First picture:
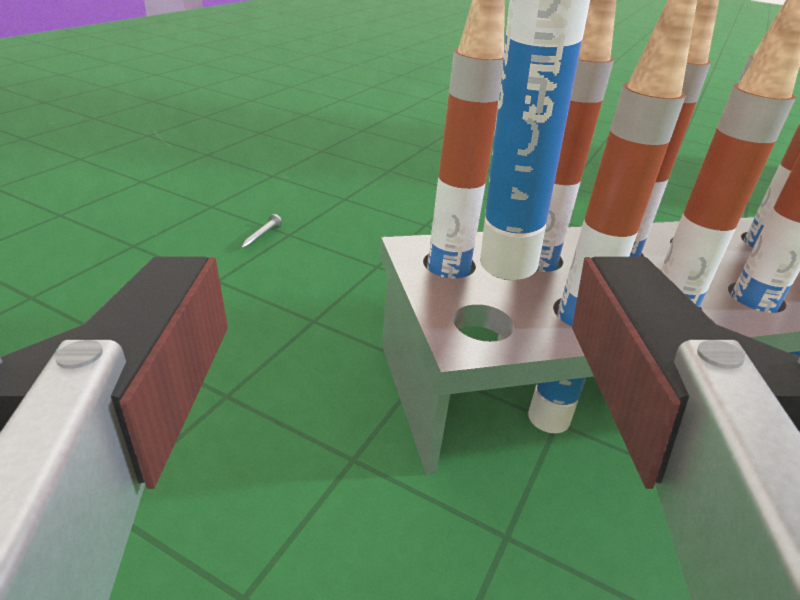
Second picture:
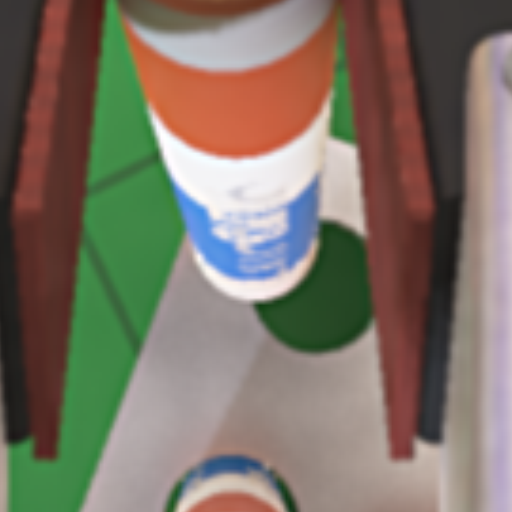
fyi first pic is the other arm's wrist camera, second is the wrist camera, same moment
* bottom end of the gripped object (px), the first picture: x=508, y=265
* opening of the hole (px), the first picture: x=483, y=322
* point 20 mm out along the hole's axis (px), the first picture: x=496, y=258
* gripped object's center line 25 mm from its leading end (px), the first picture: x=523, y=167
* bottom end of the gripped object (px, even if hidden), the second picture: x=255, y=238
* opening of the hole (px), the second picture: x=317, y=285
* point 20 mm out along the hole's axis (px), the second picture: x=327, y=281
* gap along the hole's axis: 23.7 mm
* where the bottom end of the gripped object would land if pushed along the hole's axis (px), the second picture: x=251, y=248
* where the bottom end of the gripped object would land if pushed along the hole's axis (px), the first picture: x=491, y=344
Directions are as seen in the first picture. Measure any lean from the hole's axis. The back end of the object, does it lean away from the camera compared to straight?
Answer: No
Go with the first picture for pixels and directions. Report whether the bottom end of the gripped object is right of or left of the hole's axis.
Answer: right
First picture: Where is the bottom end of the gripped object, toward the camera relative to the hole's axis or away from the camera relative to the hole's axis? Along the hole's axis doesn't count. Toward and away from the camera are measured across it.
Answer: toward
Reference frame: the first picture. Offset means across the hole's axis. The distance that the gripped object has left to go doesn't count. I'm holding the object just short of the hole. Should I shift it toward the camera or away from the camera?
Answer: I should shift it away from the camera.
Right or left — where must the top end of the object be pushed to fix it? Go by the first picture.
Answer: It must be pushed to the right.
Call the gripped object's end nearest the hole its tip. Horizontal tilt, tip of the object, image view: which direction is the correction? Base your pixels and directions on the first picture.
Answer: Left
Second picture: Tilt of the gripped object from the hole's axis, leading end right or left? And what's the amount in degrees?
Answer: right, 2 degrees
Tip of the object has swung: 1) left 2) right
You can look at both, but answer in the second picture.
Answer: 2
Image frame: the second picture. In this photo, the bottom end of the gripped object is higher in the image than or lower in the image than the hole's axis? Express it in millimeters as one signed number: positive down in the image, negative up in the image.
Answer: -4.4
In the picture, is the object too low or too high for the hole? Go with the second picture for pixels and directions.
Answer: It's too high in the picture.
